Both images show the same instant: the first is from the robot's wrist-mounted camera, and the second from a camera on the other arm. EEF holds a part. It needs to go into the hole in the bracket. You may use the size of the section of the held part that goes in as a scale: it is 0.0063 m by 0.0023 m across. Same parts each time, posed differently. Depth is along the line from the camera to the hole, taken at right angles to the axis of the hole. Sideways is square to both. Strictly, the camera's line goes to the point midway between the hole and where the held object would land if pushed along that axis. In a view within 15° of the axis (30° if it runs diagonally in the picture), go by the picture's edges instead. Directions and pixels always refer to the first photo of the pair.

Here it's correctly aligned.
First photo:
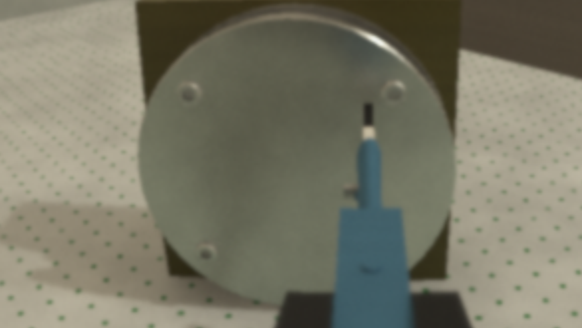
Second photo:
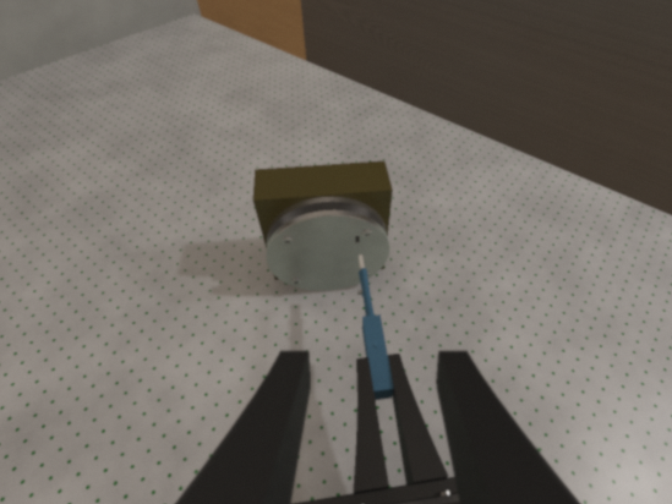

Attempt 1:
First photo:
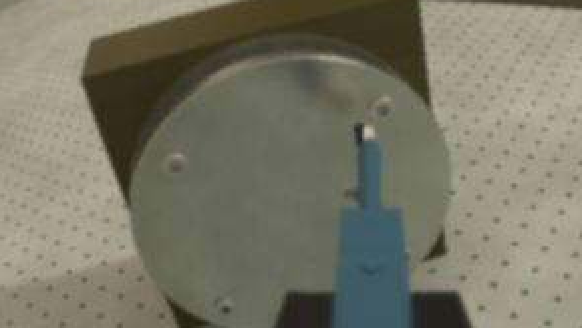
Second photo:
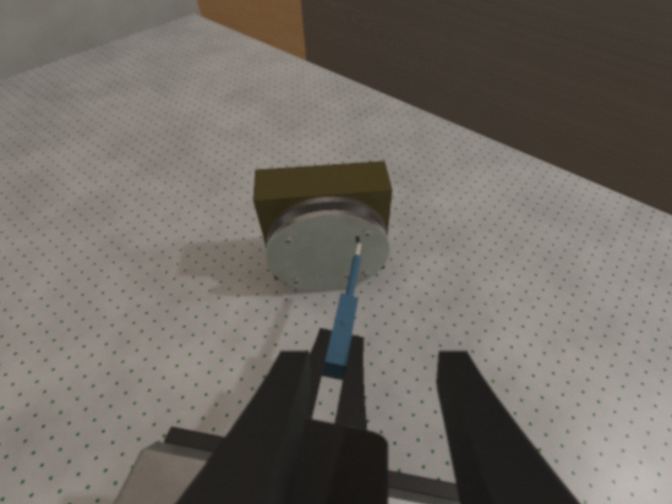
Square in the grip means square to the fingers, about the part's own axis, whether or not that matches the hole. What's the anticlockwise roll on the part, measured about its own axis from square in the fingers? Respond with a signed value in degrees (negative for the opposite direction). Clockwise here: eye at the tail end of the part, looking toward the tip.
0
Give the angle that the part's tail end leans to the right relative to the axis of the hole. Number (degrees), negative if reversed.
-12
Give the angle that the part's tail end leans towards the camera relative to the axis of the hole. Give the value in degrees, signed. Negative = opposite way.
+13
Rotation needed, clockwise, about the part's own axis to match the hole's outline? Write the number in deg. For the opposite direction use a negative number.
-9
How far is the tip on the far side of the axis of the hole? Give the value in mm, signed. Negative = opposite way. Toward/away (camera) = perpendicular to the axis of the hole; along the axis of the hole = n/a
-5
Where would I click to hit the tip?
(368, 140)
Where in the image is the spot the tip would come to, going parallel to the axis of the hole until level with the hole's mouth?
(356, 120)
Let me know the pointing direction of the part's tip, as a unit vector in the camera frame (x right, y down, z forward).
[0.00, -0.34, 0.94]

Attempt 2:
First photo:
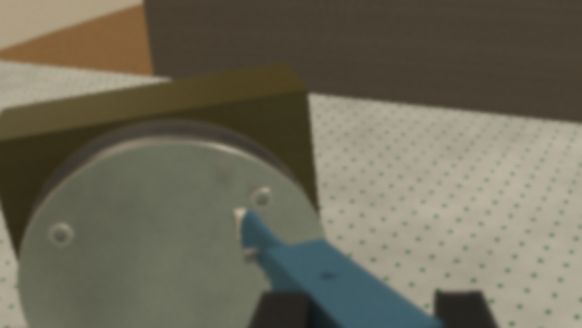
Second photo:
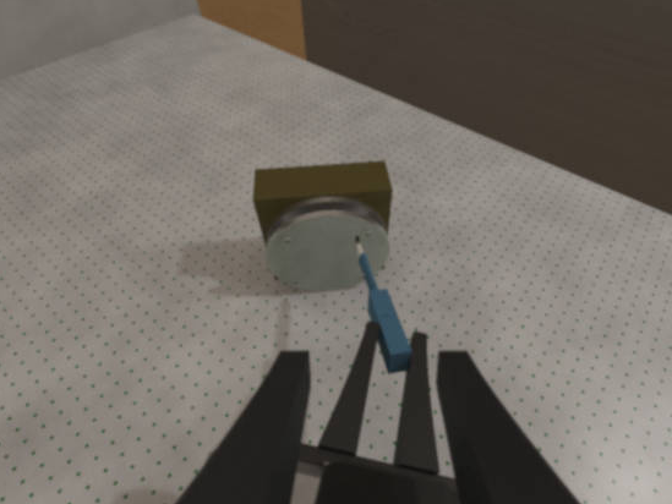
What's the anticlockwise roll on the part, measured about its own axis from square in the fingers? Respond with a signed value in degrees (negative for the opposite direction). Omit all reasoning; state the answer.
+5
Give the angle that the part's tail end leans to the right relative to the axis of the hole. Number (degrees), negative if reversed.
+7
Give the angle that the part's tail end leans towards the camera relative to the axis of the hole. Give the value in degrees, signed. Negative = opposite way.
+12
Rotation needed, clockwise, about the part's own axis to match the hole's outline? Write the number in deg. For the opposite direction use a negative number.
-3
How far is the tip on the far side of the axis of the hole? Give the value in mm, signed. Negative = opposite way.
-7
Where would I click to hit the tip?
(240, 222)
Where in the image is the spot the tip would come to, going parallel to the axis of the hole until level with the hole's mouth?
(231, 198)
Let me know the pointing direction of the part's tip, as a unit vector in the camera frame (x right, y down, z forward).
[-0.39, -0.06, 0.92]

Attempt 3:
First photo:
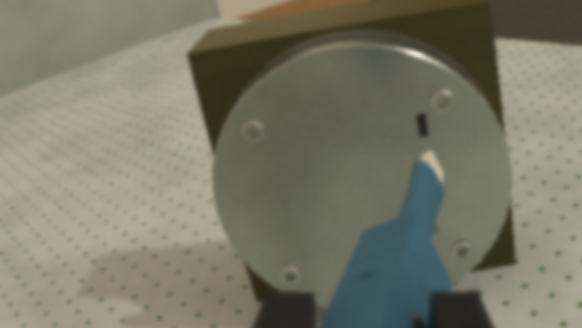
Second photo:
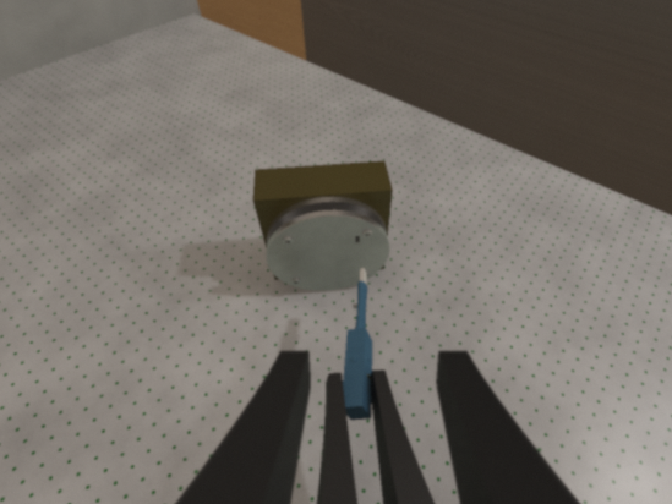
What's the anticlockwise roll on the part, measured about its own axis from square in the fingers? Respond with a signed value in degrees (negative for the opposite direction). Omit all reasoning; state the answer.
+27
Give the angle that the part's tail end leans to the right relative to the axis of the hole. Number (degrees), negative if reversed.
-10
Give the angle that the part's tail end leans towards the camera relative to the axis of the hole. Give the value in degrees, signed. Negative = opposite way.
+7
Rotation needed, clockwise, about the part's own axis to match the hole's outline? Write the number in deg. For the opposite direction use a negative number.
+18
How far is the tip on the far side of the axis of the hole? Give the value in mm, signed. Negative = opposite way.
-1
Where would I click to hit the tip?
(433, 163)
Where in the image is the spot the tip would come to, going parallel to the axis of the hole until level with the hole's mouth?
(423, 121)
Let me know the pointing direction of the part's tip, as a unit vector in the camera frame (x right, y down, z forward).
[0.19, -0.26, 0.95]

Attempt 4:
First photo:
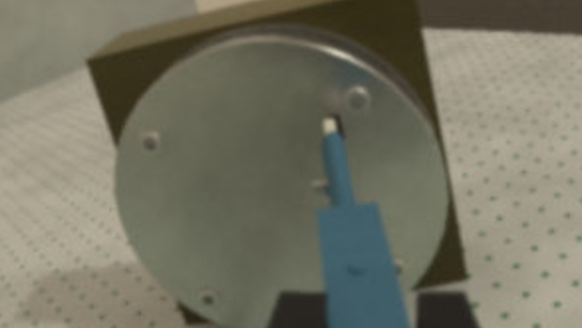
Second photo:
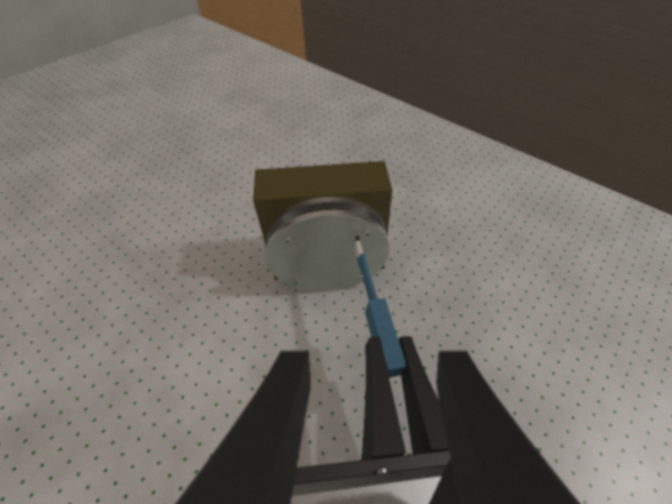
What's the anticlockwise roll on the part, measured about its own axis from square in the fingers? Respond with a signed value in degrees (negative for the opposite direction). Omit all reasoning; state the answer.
+4
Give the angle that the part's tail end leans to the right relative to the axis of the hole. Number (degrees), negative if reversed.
+7
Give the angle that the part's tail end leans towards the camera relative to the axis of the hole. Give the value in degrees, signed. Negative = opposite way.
-1
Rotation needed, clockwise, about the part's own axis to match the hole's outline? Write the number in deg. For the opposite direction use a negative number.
-8
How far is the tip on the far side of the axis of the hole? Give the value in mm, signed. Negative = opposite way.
-1
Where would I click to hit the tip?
(330, 132)
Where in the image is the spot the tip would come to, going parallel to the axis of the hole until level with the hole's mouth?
(331, 124)
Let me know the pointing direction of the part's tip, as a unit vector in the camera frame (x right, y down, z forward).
[-0.12, -0.37, 0.92]
